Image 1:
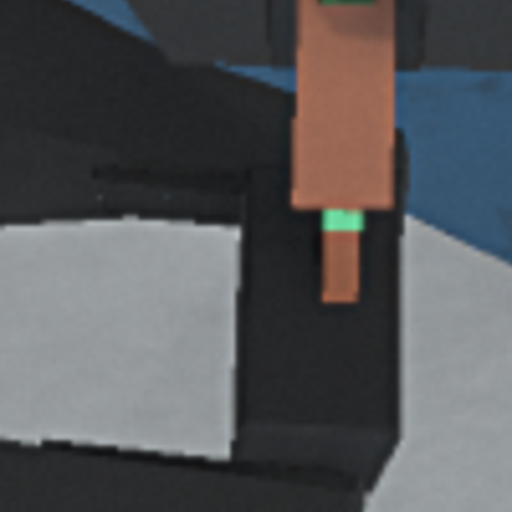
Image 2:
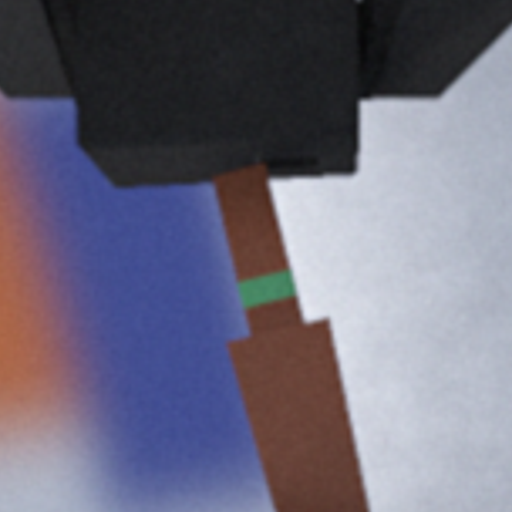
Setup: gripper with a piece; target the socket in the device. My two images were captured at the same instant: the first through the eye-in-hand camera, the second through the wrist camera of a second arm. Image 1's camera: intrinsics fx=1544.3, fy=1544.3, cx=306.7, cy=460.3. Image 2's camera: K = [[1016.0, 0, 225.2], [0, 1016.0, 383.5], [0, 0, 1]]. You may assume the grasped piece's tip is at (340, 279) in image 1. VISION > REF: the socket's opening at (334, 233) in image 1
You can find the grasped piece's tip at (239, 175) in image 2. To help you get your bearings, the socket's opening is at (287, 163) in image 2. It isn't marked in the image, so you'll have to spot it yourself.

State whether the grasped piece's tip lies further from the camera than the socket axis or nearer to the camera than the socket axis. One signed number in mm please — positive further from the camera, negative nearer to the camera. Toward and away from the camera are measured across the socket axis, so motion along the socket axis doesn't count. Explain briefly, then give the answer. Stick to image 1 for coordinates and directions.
Image 1: tip at (340, 279), socket at (334, 233)
Image 2: tip at (239, 175), socket at (287, 163)
Let g be the gap along the axis, d the offset away from image 1's camera, and s the offset to the right in image 1
s ≈ 1.4 mm
In image 1 it looks -3.4 mm out along the axis: 0.42 g + 0.91 d - 0.01 s = -3.4
In image 2 it looks 0.9 mm out along the axis: 0.96 g + 0.05 d + 0.28 s = 0.9
Solving: g = 0.7 mm, d = -4.1 mm
Answer: -4.1
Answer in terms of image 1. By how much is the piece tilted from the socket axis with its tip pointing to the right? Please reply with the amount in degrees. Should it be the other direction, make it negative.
8
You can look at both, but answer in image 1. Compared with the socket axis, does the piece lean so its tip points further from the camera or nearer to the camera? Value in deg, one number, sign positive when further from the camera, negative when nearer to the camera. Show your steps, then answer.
If it were straight, the piece would be seen about 23° from end-on
It's seen about 35° from end-on
Its rear end leans 35 - 23 = 12° further from the camera, so its tip points nearer to the camera
Answer: -12
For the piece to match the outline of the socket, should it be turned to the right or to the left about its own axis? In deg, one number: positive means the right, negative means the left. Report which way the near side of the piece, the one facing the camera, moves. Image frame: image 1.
1
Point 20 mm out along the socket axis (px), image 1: (364, 115)
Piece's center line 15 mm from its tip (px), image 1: (343, 159)
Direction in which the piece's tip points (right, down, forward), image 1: [0.01, 0.47, 0.88]
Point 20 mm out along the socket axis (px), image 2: (293, 394)
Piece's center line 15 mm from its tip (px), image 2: (280, 338)
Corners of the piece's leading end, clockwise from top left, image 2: (211, 177), (264, 162), (267, 174), (215, 187)
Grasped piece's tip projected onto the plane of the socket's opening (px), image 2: (239, 167)
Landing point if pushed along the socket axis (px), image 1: (339, 282)
